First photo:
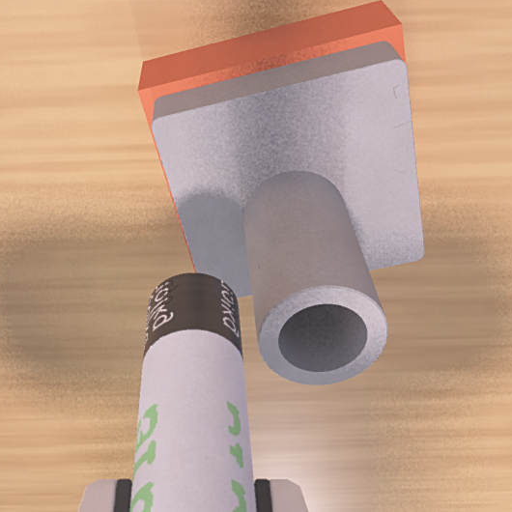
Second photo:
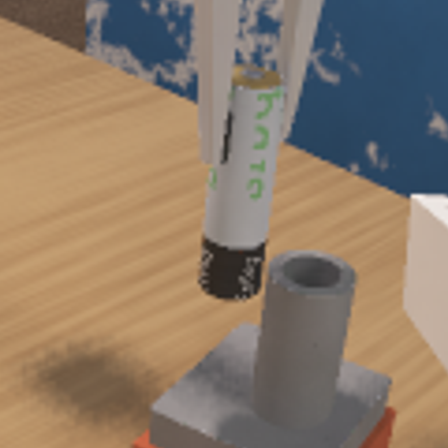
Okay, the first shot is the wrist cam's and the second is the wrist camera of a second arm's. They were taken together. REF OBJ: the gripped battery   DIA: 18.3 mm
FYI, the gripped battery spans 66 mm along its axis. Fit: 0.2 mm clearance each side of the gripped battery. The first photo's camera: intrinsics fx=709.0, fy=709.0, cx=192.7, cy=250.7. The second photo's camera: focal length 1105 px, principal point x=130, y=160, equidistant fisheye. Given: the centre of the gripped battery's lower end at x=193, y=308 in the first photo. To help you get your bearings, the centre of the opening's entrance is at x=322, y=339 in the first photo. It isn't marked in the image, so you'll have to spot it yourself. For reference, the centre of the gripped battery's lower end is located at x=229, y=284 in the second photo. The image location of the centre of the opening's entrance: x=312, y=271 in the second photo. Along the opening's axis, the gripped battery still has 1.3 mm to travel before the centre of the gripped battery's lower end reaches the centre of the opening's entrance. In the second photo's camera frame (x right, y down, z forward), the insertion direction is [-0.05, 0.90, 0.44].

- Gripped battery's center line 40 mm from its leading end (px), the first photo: x=193, y=468
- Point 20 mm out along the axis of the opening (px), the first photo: x=339, y=409
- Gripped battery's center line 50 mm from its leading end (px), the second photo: x=246, y=128
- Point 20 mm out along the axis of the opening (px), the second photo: x=321, y=213
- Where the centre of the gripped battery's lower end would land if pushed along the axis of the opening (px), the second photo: x=229, y=288
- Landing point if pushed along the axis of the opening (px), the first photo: x=193, y=304
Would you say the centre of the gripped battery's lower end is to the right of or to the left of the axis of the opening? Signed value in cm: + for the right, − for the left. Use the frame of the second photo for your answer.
-2.40
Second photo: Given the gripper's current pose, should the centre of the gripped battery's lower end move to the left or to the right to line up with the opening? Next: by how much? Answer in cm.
Right, 2.40 cm
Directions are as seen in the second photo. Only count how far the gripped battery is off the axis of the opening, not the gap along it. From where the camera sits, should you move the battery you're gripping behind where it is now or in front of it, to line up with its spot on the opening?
Behind
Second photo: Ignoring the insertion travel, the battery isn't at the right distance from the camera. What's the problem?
It's too close to the camera.
